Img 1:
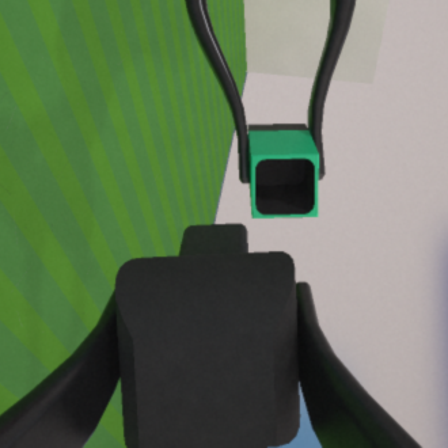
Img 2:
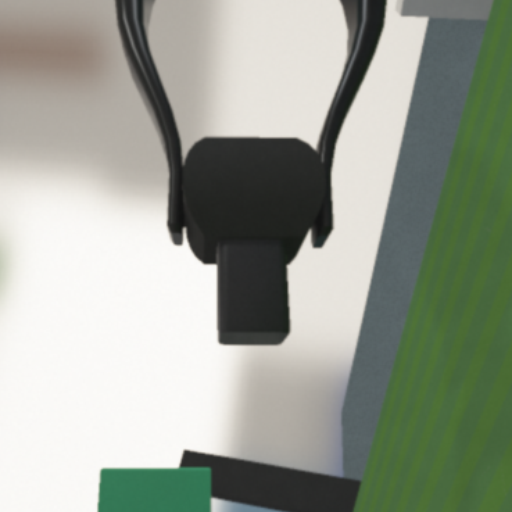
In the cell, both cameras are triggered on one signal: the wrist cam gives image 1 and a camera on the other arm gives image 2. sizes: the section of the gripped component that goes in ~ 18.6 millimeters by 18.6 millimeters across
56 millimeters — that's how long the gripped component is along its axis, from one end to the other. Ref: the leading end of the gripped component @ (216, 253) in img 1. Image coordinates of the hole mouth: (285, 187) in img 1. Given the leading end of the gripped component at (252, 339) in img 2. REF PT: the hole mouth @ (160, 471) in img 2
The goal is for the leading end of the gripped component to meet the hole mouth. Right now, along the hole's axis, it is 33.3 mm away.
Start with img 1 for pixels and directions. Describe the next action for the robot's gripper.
Tilt the gripped component's tail end 5° to the far side, pivoting on its tip. Move the gripped component 2.38 cm right and 0.32 cm to the near side. Then push it straight in.
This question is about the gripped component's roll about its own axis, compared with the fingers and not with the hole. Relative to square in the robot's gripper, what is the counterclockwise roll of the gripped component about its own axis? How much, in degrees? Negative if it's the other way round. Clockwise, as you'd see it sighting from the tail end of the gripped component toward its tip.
2
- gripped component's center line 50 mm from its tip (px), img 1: (207, 372)
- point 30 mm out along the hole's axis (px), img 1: (295, 230)
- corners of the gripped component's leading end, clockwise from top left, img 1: (185, 225), (245, 222), (248, 281), (187, 284)
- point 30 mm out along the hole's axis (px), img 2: (163, 347)
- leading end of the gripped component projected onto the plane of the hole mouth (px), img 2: (258, 472)
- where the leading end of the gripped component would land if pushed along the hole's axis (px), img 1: (219, 201)
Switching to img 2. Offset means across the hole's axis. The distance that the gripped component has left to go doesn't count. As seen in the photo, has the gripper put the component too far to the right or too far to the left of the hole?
It has put it too far to the right.
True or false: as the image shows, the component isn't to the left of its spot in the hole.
True
